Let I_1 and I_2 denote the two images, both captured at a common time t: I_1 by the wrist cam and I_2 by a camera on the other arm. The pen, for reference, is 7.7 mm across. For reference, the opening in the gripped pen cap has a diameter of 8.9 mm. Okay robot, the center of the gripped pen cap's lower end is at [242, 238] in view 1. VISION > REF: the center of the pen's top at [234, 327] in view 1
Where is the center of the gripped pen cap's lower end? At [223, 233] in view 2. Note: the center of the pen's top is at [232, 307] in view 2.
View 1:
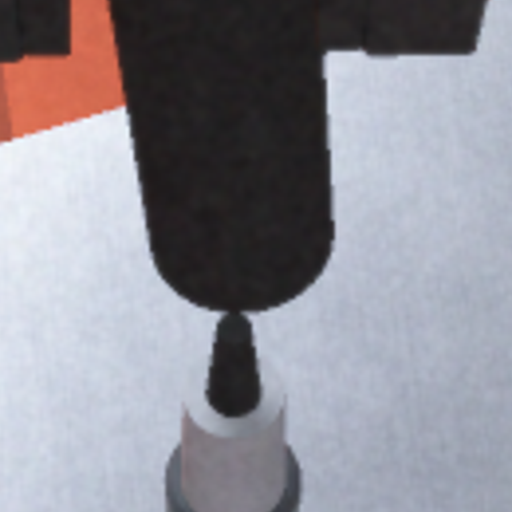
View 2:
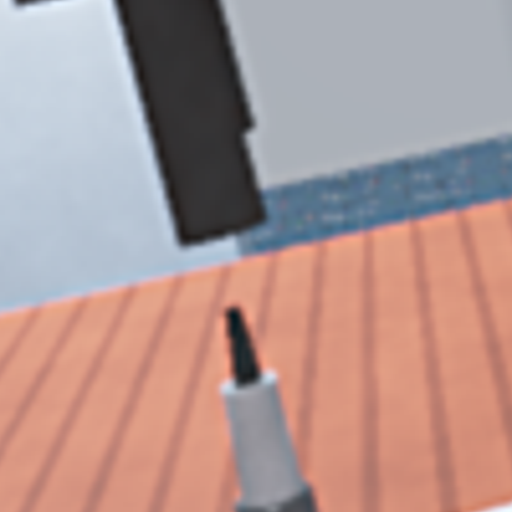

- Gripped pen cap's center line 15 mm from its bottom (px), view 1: [225, 90]
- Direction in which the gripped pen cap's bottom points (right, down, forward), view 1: [0.07, 0.48, 0.88]
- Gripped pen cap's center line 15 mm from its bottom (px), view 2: [191, 115]
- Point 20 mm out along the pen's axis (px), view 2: [197, 148]
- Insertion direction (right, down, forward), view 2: [0.21, 0.98, 0.03]
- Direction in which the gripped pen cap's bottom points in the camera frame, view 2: [0.27, 0.96, -0.05]
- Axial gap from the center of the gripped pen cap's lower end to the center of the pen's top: 0.009 m
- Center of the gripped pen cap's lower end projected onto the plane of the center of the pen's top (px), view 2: [238, 302]
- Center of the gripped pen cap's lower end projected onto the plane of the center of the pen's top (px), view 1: [241, 305]
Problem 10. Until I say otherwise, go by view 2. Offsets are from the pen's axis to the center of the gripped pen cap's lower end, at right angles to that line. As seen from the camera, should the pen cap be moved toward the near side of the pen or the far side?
near
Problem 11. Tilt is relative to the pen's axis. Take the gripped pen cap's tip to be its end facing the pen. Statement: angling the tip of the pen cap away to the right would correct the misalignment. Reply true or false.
false
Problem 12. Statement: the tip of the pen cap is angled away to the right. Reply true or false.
true
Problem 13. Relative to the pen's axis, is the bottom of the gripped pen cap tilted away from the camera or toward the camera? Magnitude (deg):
Toward, 5°
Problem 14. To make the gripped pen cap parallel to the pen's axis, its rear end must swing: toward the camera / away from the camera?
Toward
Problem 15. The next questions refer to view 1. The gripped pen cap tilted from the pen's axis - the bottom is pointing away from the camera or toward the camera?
Toward
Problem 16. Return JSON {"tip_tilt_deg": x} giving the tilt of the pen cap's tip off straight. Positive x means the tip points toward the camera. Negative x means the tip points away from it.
{"tip_tilt_deg": 4}
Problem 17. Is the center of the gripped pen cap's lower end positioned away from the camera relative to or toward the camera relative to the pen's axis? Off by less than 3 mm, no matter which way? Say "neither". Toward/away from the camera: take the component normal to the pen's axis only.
neither
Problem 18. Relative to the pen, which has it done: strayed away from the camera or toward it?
away
